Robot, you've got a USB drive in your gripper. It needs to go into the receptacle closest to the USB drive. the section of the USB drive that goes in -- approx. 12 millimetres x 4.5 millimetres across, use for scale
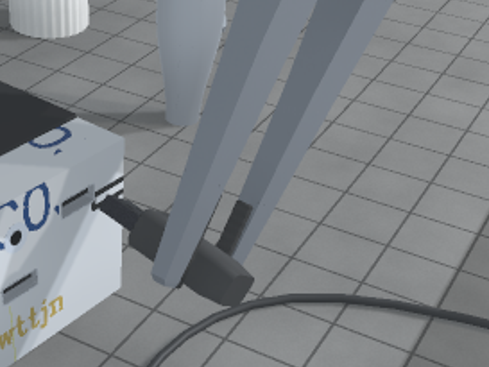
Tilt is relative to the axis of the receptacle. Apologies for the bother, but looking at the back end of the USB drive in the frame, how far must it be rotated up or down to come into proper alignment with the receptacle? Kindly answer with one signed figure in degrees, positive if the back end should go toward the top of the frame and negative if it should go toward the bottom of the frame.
+8°
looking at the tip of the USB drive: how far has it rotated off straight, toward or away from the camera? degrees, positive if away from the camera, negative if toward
-3°
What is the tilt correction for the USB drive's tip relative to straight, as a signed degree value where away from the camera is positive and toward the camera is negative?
+3°
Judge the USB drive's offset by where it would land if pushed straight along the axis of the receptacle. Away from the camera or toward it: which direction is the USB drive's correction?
Toward the camera.
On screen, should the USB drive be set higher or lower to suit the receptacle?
lower
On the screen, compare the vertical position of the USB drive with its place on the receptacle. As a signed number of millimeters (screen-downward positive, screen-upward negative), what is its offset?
-3 mm
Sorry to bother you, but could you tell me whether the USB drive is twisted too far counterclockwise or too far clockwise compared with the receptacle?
Clockwise
